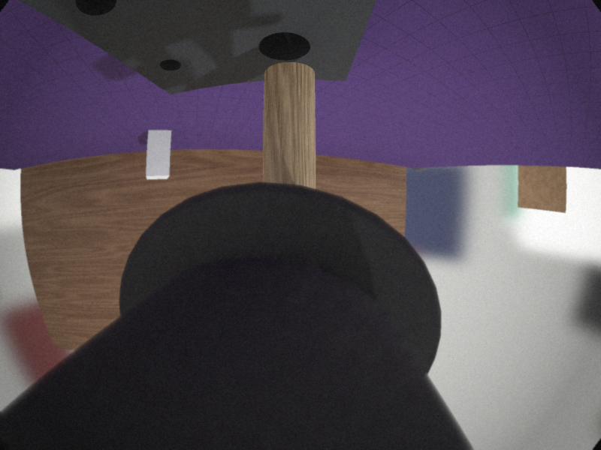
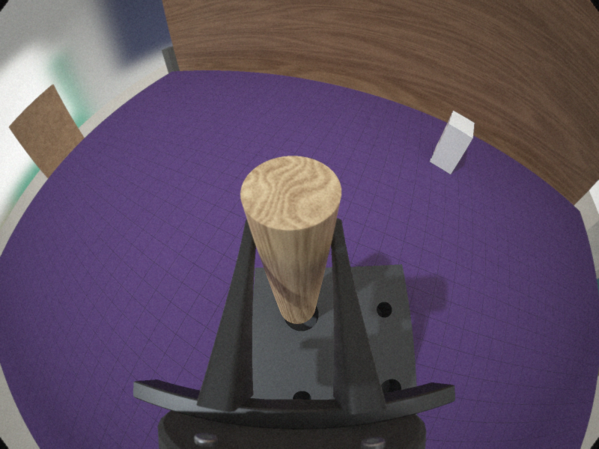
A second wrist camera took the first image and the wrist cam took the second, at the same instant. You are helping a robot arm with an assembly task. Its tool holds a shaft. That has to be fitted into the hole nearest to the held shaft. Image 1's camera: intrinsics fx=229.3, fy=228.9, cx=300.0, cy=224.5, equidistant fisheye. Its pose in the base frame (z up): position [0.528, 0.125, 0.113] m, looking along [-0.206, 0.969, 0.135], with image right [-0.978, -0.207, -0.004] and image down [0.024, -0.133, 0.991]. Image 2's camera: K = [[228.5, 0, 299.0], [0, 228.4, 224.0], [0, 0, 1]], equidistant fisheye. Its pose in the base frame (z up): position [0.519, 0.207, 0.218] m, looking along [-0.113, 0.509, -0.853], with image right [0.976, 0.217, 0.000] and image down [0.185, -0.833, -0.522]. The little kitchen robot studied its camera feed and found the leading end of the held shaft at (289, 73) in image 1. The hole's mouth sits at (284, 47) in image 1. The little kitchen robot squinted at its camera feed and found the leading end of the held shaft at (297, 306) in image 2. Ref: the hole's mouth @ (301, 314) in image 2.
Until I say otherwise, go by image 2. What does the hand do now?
Tilt the shaft's back end 3° down in the image, pivoting on its tip. Shift the shaft 3.0 mm right and 3.3 mm down in the image. Then push it straight in.
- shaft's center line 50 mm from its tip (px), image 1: (289, 161)
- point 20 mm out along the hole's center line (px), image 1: (283, 76)
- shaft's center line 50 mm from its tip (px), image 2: (296, 285)
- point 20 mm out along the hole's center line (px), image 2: (301, 310)
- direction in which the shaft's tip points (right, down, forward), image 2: [0.01, 0.57, 0.82]
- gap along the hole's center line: 16.6 mm
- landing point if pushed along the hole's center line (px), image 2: (297, 310)
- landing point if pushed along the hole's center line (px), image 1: (290, 50)
